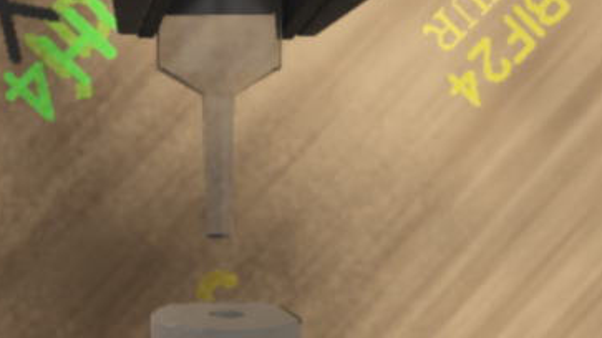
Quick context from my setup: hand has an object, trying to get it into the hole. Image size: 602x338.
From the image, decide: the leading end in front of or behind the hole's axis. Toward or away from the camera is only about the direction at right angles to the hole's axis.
Behind
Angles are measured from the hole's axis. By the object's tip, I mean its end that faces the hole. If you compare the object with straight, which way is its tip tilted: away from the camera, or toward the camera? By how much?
Away from the camera, 4 degrees
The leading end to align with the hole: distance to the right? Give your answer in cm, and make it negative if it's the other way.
0.11
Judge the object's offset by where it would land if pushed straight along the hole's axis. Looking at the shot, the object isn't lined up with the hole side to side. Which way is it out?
Left
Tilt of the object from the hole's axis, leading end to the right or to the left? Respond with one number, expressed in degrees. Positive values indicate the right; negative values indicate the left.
1
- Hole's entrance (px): [226, 314]
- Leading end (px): [218, 236]
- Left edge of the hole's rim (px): [208, 313]
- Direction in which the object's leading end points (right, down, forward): [0.01, 0.98, 0.20]
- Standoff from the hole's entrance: 0.84 cm
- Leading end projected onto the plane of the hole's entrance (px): [217, 306]
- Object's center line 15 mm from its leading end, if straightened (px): [219, 107]
